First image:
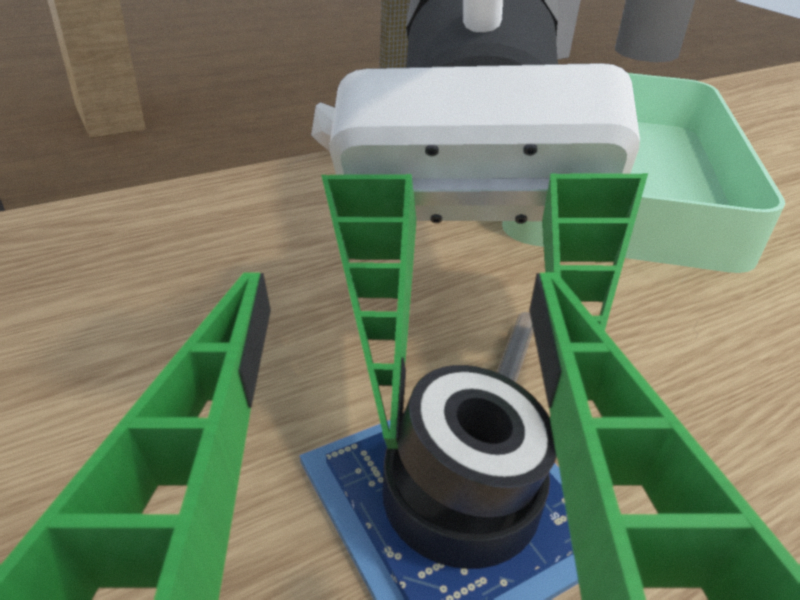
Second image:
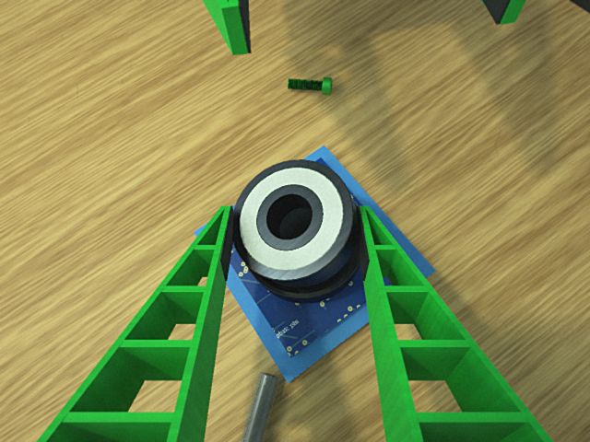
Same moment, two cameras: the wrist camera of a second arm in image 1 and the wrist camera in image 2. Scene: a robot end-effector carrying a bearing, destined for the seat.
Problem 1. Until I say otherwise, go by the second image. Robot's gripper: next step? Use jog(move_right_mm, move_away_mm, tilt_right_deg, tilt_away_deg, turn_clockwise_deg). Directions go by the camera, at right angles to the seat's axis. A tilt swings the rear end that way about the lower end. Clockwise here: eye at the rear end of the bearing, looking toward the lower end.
jog(0.0, 0.0, 12, -2, 0)
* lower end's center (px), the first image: (469, 450)
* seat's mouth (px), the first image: (466, 465)
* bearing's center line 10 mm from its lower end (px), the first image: (479, 429)
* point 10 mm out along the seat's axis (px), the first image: (470, 444)
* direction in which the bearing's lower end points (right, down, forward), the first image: [-0.25, 0.76, 0.59]
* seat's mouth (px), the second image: (301, 234)
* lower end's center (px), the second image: (300, 228)
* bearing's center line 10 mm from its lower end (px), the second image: (292, 220)
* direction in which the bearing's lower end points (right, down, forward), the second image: [0.30, 0.32, 0.90]
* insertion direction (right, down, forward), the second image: [0.10, 0.35, 0.93]
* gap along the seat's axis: 7.4 mm
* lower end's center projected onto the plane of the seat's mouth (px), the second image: (302, 234)
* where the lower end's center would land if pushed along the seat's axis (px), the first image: (466, 465)
